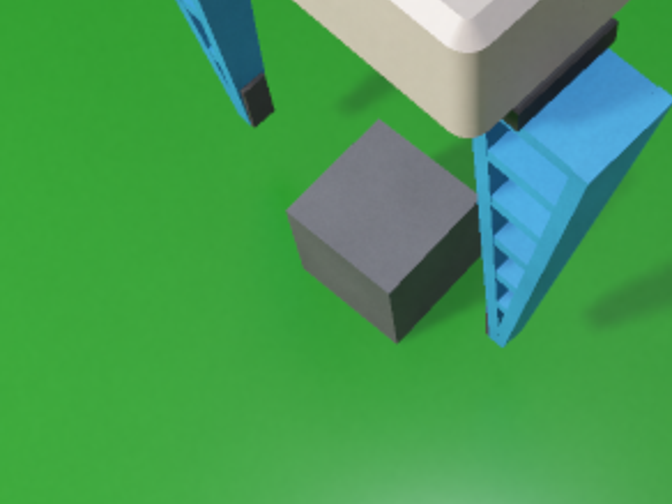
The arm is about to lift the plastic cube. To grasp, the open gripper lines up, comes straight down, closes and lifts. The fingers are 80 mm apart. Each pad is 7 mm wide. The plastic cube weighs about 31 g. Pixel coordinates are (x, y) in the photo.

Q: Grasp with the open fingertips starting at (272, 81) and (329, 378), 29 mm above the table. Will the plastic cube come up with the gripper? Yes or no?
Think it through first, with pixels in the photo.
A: Way in: clear.
The fingers overlap it by 4 mm from their tips.
They meet a corner or a slope.
That's too steep for friction to hold.
Answer: No
